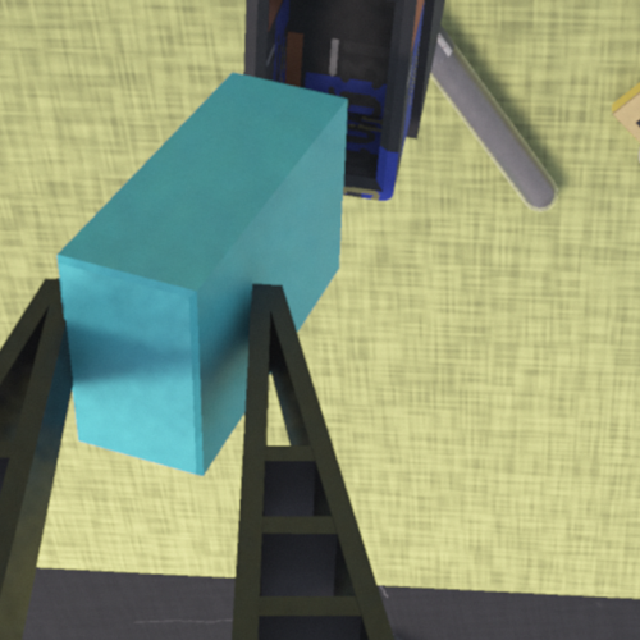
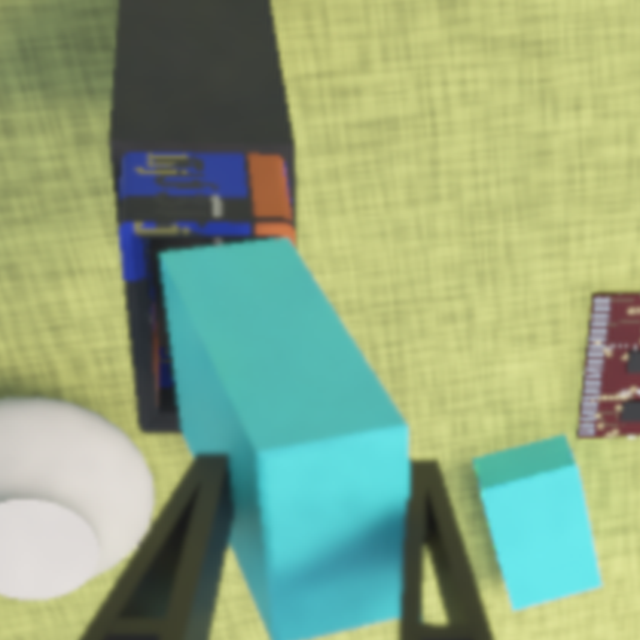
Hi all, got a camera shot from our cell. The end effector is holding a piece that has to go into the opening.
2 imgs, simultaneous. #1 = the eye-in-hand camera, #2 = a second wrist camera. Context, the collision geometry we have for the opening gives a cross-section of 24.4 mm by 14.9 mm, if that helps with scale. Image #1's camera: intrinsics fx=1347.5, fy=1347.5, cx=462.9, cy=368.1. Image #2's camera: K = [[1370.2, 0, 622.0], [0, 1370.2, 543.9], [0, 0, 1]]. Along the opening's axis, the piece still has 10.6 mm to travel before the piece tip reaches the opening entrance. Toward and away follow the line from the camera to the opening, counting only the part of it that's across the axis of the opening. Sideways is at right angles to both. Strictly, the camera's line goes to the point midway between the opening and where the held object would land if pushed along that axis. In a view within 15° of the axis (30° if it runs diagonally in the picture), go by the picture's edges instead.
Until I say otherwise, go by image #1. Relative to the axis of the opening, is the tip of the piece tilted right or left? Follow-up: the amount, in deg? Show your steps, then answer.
Tip at (289, 171)
30 mm back along its center line: (178, 313)
If it were straight, that would be at (238, 323)
The difference has a component of 60.1 px left
At about 9.99 px/mm, that's 60.1 / 9.99 = 6.0 mm
Its back end leans asin(6.0 / 30) = 12° that way, so its tip points right
Answer: right, 12°
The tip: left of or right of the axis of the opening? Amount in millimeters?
left, 0.7 mm
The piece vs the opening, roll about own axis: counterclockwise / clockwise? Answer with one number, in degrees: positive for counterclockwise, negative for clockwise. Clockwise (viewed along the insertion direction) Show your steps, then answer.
Across its tip, its midline runs from (239, 159) to (340, 184)
Matched to the opening, that would run from (239, 158) to (340, 186)
So it's rolled about 2° counterclockwise
Answer: 2
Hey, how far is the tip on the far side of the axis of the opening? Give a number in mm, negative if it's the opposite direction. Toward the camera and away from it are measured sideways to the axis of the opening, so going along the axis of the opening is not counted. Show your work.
Image #1: tip at (289, 171), opening at (324, 89)
Image #2: tip at (233, 336), opening at (214, 333)
Let g be the gap along the axis, d the offset away from image #1's camera, and s the offset to the right in image #1
s ≈ -0.7 mm
In image #1 it looks 10.5 mm out along the axis: 0.49 g + 0.87 d = 10.5
In image #2 it looks 0.4 mm out along the axis: 0.51 g - 0.84 d - 0.18 s = 0.4
Solving: g = 10.6 mm, d = 6.1 mm
Answer: 6.1
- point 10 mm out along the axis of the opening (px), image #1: (310, 129)
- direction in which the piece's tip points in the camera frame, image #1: [0.28, -0.59, 0.75]
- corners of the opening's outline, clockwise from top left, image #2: (141, 242), (274, 243), (279, 415), (158, 418)
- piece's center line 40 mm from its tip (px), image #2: (339, 541)
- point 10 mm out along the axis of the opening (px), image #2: (216, 377)
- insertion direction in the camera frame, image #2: [-0.25, -0.63, 0.74]
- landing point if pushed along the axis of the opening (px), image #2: (229, 291)
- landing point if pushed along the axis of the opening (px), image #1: (304, 128)
